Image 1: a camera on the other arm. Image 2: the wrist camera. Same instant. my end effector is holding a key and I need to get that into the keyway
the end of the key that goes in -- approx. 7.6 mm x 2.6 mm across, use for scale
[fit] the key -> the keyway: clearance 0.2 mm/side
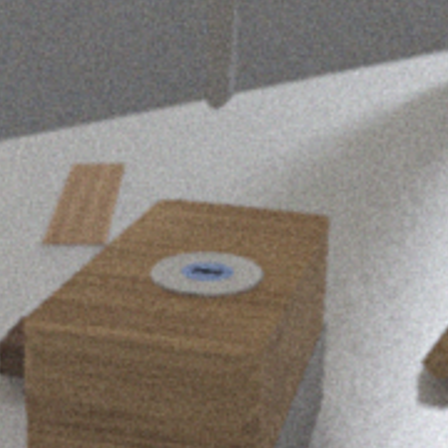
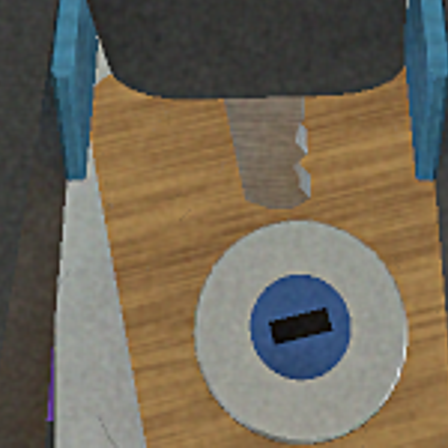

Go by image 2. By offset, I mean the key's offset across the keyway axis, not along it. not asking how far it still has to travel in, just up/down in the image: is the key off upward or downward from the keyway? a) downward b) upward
b

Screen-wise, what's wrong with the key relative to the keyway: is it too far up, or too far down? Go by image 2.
It's too far up on the screen.

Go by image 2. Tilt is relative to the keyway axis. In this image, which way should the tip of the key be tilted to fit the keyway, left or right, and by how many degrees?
Left, 4 degrees

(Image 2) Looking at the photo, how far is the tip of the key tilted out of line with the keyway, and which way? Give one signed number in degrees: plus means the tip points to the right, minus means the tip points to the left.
4°

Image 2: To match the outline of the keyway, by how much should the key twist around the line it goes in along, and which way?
Anticlockwise, 13°.

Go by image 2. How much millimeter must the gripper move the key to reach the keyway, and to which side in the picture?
2.9 mm to the right

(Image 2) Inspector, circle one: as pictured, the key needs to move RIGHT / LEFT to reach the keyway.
Right

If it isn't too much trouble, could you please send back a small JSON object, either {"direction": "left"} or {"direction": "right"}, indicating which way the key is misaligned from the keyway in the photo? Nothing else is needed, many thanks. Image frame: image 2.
{"direction": "left"}

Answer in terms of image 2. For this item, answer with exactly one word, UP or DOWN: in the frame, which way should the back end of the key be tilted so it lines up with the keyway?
DOWN
